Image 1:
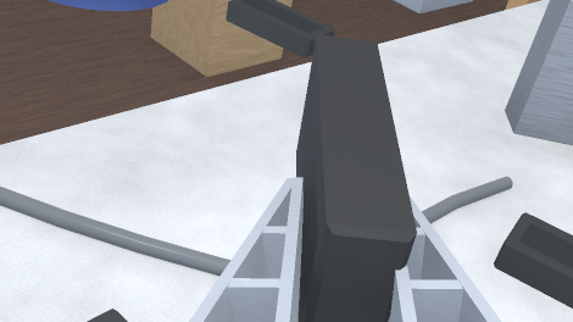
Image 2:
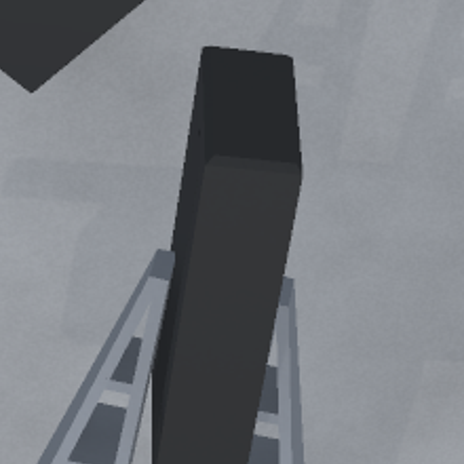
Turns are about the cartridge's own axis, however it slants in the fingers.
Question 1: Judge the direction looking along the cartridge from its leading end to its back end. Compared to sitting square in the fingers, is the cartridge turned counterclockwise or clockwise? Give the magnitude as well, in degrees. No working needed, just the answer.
9 degrees counterclockwise
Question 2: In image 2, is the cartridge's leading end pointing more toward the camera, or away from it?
Toward
